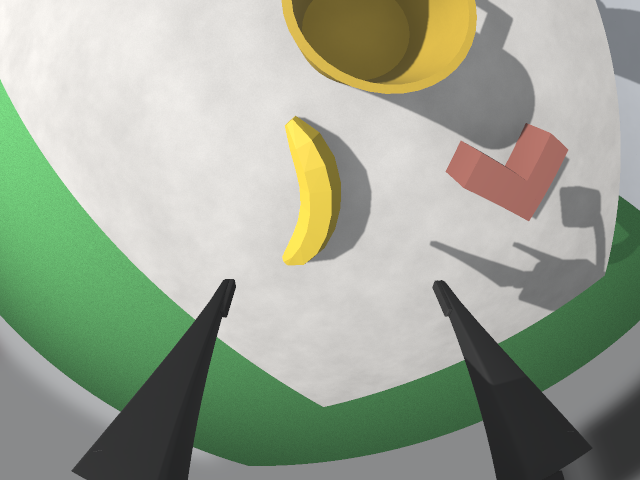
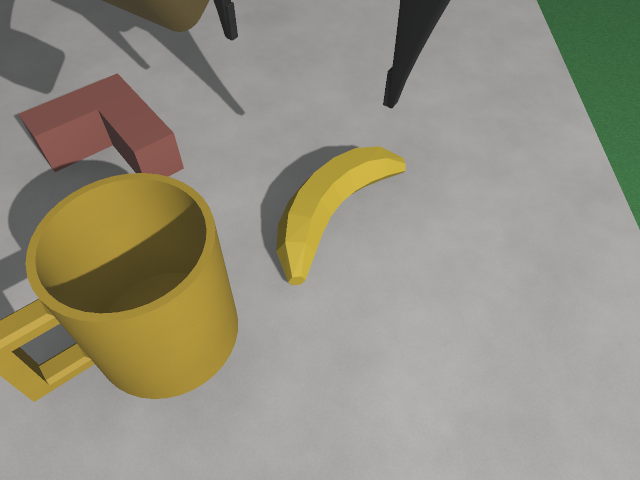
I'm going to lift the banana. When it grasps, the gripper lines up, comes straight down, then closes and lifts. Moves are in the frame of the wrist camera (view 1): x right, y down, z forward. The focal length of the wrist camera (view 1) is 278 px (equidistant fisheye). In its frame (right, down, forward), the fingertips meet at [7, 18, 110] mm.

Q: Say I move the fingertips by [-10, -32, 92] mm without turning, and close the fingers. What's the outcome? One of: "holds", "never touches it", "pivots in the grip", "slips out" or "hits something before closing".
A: holds
